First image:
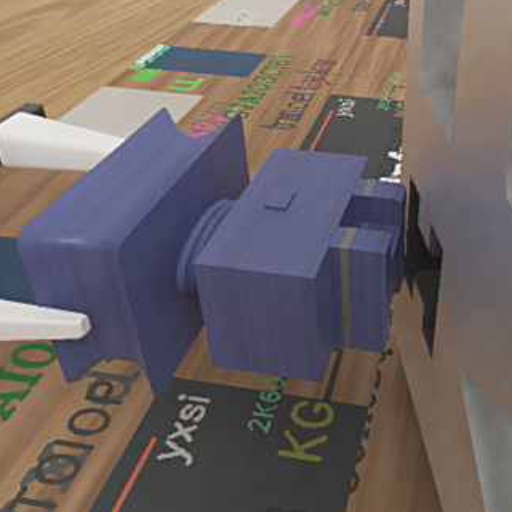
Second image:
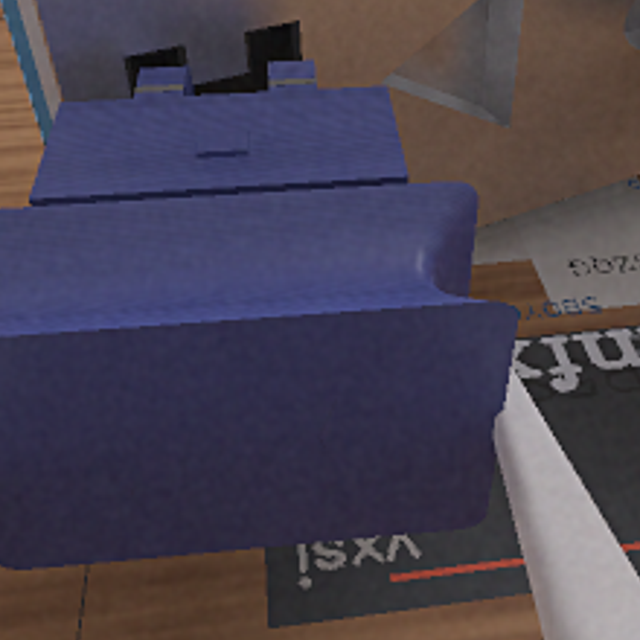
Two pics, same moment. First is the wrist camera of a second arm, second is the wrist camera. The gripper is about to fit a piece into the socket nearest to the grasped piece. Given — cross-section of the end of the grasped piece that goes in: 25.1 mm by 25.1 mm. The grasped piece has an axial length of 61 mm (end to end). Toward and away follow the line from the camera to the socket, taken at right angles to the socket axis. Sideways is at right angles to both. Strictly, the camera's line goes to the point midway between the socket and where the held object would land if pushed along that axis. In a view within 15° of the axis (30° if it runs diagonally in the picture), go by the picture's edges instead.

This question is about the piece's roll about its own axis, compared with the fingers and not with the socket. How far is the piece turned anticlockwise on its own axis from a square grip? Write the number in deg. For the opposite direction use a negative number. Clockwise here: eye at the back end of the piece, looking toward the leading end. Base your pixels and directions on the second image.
0
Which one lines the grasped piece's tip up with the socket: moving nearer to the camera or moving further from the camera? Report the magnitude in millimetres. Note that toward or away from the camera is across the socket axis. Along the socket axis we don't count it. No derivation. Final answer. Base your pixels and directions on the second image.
Further, 0.1 mm
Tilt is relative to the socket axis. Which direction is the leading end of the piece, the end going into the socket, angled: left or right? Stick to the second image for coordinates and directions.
right
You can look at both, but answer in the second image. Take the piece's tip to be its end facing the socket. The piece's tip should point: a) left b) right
a
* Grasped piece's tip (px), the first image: [396, 266]
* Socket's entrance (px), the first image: [420, 264]
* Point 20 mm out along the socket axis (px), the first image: [324, 272]
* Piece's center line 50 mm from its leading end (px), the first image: [170, 238]
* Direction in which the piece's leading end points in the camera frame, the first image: [0.98, 0.10, -0.16]
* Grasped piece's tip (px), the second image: [237, 134]
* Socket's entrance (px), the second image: [226, 120]
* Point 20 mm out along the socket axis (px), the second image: [272, 181]
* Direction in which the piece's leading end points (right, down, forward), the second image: [-0.11, -0.68, 0.73]
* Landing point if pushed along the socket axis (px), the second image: [226, 119]
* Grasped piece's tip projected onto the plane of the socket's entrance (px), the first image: [420, 263]
